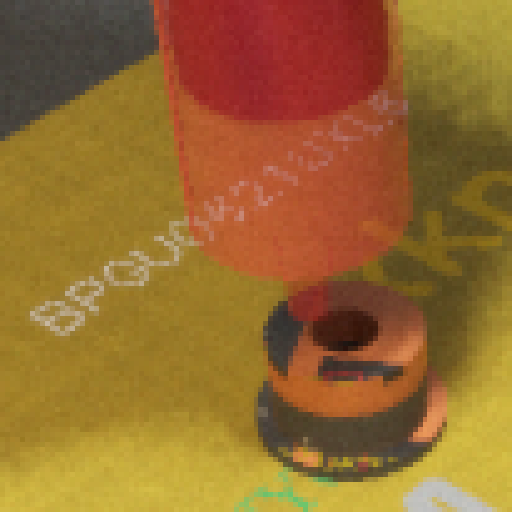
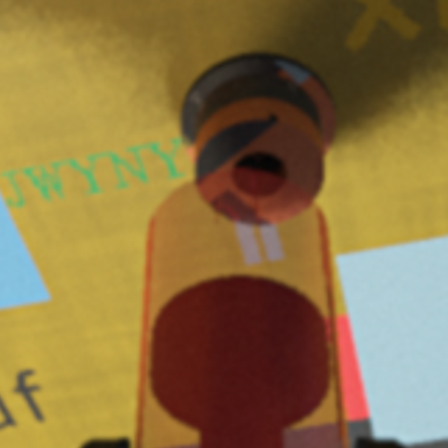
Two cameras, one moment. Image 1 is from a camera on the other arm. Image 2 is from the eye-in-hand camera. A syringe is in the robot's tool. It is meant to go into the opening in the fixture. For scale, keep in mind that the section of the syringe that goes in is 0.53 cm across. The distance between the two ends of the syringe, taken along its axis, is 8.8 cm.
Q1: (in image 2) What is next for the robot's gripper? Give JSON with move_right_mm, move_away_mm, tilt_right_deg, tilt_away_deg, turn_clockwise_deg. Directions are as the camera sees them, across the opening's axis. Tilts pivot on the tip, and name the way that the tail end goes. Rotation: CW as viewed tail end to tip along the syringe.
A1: {"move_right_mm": 2.9, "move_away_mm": 1.6, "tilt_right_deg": 0, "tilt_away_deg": 0, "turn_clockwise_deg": 0}
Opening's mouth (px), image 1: (344, 330)
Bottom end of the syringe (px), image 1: (310, 309)
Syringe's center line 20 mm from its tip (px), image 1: (292, 140)
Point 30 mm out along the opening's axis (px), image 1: (320, 73)
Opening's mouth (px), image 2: (259, 174)
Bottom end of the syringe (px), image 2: (237, 181)
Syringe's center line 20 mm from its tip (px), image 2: (238, 289)
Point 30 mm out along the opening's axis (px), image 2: (265, 340)
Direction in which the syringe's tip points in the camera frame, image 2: [-0.01, -0.78, 0.63]
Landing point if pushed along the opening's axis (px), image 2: (236, 165)
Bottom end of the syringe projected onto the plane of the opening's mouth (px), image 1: (313, 334)
